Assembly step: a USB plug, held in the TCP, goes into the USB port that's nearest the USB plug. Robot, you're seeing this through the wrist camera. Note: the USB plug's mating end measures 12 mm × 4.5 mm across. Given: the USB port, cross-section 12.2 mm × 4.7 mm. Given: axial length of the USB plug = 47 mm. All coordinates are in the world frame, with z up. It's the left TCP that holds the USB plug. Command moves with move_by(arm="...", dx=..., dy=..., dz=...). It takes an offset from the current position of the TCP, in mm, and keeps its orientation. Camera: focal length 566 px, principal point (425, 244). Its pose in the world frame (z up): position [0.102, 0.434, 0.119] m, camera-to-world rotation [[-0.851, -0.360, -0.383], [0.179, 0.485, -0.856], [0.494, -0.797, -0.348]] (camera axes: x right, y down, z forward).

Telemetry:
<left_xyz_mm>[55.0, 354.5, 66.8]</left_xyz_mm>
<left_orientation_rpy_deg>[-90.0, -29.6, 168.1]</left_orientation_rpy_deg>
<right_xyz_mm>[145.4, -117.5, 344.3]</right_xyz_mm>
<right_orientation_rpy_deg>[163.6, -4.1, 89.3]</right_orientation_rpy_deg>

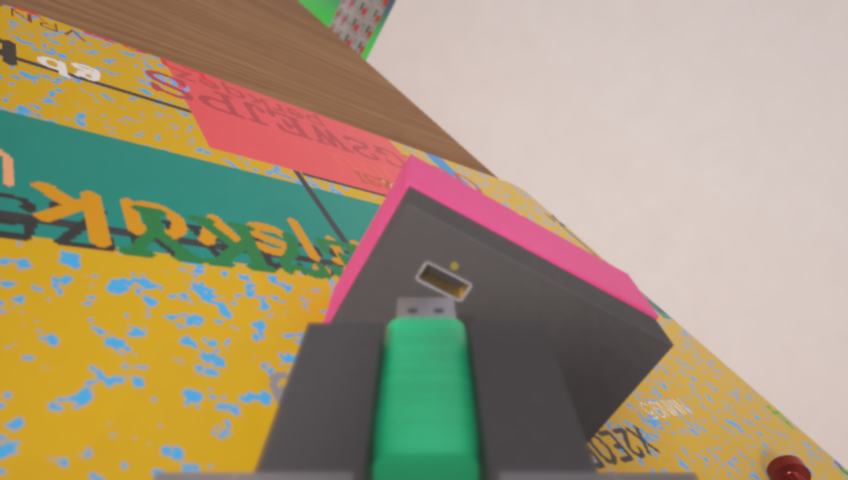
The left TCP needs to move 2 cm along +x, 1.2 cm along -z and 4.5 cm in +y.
move_by(arm="left", dx=20.0, dy=45.0, dz=-12.0)
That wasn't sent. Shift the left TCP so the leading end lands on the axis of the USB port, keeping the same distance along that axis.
move_by(arm="left", dx=-6.0, dy=1.3, dz=-1.7)
